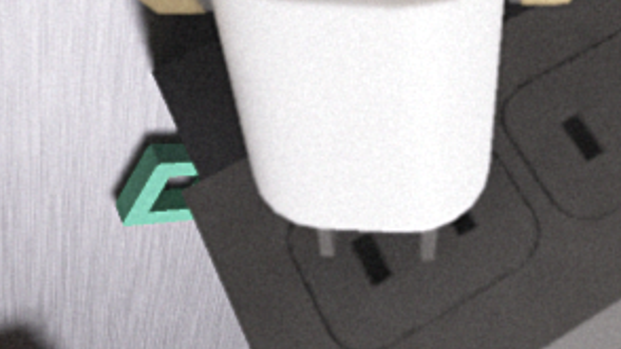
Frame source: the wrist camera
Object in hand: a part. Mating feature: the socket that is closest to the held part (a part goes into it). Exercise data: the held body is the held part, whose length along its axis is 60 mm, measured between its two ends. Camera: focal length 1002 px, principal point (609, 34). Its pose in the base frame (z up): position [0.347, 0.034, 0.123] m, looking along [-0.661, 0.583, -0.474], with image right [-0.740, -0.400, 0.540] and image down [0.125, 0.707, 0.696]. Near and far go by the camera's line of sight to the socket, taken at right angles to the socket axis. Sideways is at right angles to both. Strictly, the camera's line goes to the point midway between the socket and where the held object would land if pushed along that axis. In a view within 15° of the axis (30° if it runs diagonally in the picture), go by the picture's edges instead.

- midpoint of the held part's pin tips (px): (381, 237)
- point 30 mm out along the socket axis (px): (363, 126)
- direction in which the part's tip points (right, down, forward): [-0.14, 0.65, 0.75]
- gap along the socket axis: 3.3 mm
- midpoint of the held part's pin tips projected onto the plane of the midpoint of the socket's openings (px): (386, 247)
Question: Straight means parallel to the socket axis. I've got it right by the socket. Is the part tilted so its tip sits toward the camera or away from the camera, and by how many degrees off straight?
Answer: Tip toward the camera, 1.6°
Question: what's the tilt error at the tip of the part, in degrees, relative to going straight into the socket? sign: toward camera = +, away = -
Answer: +1.6°
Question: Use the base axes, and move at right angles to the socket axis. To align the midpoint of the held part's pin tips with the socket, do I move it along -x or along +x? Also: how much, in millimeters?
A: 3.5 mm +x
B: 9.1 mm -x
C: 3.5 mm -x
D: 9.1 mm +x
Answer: C
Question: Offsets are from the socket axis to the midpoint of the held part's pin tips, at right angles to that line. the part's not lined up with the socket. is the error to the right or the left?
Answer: to the left
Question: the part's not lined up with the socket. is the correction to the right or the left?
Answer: to the right
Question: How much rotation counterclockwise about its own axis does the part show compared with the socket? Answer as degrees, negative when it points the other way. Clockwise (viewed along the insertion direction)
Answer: -31.6
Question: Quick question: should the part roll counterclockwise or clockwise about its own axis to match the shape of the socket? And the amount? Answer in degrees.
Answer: 31.6° counterclockwise
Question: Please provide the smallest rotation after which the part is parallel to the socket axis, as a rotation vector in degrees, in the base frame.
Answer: [-1, -1, 11]
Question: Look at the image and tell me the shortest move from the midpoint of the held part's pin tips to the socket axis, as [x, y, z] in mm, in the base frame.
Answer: [-3.5, -2.0, 0.1]
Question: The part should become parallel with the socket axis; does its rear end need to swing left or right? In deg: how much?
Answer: 11.3° left
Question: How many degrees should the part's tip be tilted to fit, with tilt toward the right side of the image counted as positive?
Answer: 11.3°
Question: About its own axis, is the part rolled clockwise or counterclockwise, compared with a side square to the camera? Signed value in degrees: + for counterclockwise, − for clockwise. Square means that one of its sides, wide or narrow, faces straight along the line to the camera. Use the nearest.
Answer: -10.2
